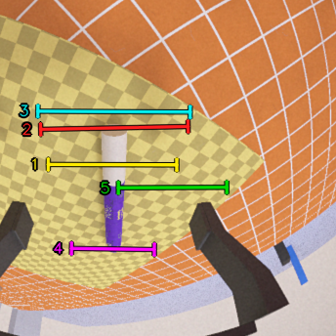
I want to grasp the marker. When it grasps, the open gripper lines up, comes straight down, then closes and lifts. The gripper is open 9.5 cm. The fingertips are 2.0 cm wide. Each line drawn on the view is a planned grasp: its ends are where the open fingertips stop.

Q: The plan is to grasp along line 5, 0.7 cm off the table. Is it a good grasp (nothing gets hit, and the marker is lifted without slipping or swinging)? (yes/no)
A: no
